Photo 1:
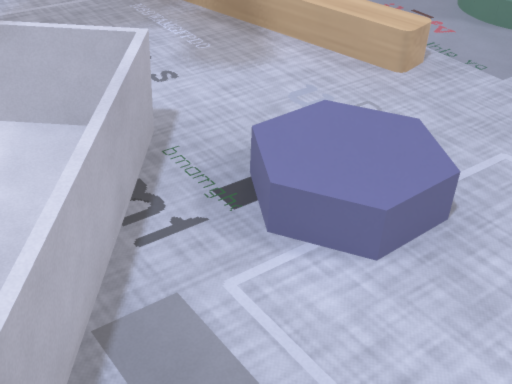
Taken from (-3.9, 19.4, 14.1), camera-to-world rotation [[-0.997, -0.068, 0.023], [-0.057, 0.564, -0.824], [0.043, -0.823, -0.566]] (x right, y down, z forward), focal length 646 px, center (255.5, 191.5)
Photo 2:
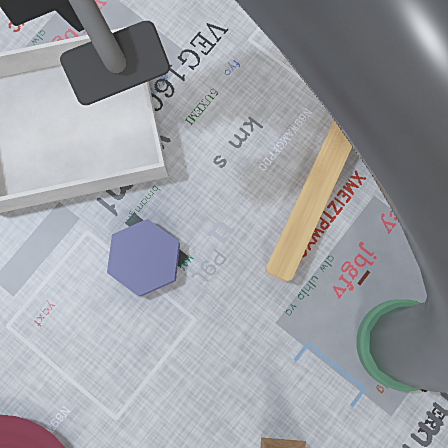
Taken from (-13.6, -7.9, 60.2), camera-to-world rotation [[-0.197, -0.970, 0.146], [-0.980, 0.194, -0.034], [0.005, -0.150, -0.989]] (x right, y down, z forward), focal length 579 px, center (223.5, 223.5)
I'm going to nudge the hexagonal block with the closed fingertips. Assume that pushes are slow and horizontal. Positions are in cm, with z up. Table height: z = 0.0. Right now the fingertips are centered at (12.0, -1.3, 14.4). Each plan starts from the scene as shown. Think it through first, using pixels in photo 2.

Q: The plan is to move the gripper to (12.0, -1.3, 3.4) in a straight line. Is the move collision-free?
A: Path of the gripper's tip: (85, 25) to (109, 77)
Height above the table: 14.4 cm to 3.4 cm
Nothing is in the way.
Answer: Yes.

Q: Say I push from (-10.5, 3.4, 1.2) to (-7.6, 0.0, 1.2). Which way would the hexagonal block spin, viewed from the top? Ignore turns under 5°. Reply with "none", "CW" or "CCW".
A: Center of mass: (144, 258)
Path: (105, 304) to (133, 268)
Looking along the push, its line passes 0.1 cm left of the center of mass.
That leaves almost no lever to turn it.
Answer: none

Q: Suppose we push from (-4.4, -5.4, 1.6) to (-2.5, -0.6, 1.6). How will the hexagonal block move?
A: Center of mass: (144, 258)
Path: (179, 227) to (129, 218)
Looking along the push, its line passes 3.7 cm right of the center of mass.
Pushing on the right turns it counterclockwise.
Answer: It slides, and turns counterclockwise by about 20° (seen from above).

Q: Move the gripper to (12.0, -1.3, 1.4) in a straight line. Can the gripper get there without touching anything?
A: Path of the gripper's tip: (85, 25) to (113, 85)
Height above the table: 14.4 cm to 1.4 cm
Nothing is in the way.
Answer: Yes.

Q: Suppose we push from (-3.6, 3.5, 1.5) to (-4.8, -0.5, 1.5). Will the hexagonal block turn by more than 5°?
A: Center of mass: (144, 258)
Path: (92, 236) to (132, 241)
Looking along the push, its line passes 1.6 cm left of the center of mass.
Pushing on the left turns it clockwise.
Answer: Yes
